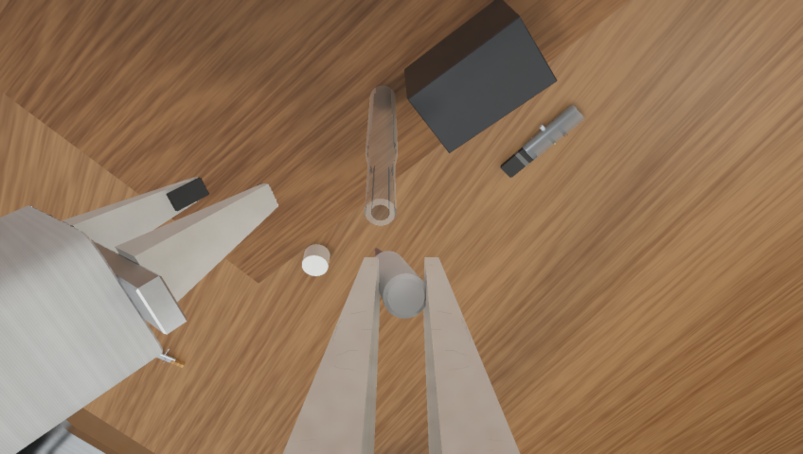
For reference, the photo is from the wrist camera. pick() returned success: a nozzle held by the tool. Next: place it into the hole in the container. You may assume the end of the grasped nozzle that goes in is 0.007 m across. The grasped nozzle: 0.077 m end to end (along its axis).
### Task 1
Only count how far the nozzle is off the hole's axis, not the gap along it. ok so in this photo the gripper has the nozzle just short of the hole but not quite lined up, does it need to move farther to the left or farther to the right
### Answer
farther to the right

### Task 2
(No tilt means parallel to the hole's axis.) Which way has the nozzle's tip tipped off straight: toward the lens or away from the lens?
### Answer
Away from the lens, by 29°.

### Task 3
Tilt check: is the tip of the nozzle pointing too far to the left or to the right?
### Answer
left

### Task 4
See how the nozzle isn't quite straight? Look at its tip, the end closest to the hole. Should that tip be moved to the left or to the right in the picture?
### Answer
Right
